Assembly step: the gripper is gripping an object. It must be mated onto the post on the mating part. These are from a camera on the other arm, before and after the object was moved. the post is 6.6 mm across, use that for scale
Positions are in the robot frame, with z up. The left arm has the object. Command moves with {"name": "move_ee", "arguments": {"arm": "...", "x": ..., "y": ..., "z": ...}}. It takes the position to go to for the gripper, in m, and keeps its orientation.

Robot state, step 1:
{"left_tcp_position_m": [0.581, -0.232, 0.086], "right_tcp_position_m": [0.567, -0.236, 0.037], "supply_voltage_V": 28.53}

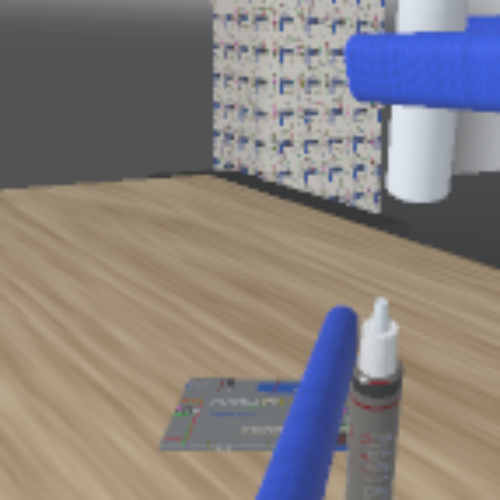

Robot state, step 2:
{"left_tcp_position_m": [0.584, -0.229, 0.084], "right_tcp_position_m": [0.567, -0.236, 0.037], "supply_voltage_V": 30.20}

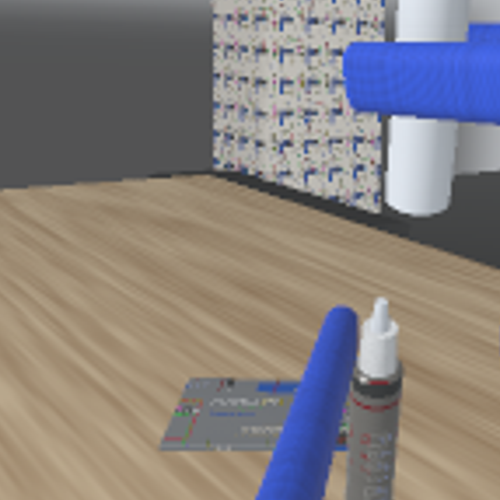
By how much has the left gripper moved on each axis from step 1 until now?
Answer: [0.003, 0.003, -0.002]
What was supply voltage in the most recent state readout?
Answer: 30.20 V
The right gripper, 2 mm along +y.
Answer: {"name": "move_ee", "arguments": {"arm": "right", "x": 0.567, "y": -0.234, "z": 0.037}}
